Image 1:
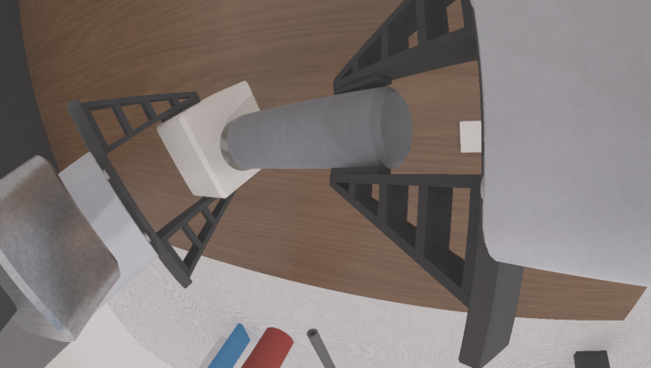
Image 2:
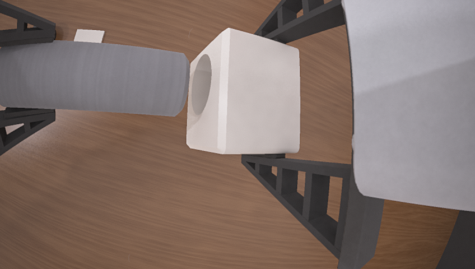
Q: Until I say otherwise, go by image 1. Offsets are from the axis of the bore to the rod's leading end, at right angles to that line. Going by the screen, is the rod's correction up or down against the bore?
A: The correction is down on the screen.
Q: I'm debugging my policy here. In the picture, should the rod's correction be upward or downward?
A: Downward
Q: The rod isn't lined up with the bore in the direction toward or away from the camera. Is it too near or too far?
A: Too near
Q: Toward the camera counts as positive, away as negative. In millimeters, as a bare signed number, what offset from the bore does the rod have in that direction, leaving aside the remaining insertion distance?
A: 2.5
